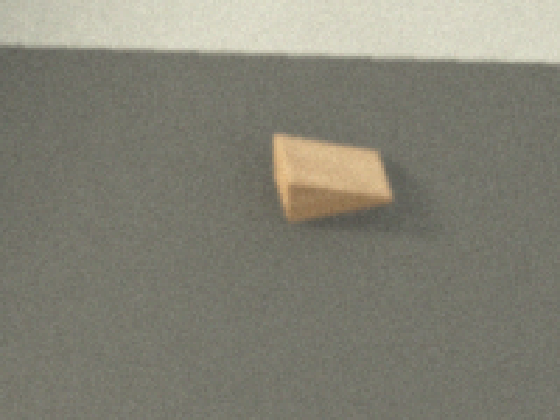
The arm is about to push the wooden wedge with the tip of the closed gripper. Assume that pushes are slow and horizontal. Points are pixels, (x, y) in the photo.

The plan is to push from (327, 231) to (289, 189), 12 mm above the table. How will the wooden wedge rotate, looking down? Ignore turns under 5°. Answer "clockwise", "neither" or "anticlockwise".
clockwise
